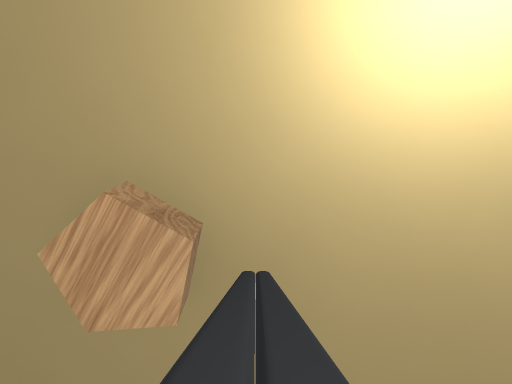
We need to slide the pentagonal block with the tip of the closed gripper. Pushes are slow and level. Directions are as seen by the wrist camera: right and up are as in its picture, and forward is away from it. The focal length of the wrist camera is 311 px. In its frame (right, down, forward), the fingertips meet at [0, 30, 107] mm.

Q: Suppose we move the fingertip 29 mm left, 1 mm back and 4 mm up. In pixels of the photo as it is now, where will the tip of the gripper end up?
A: [170, 268]

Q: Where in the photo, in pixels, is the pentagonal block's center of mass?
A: [130, 259]

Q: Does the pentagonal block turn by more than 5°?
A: No
